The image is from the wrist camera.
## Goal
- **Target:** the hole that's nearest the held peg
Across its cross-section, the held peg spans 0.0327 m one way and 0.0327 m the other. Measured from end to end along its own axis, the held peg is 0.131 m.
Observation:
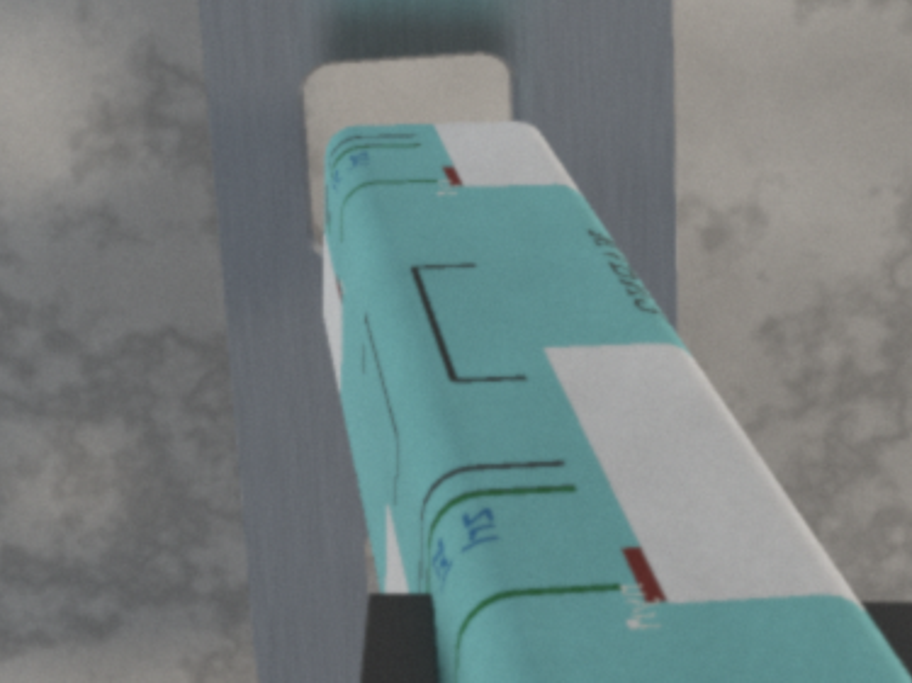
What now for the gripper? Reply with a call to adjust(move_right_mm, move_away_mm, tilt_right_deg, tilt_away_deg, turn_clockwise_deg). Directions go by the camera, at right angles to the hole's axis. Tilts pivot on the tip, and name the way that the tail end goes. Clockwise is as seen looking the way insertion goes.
adjust(-2.0, 0.2, -6, 5, -5)
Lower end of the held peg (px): (434, 230)
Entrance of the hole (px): (411, 158)
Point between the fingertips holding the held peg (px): (637, 674)
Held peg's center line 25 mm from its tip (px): (463, 302)
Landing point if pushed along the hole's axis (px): (423, 156)
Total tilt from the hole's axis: 8 degrees
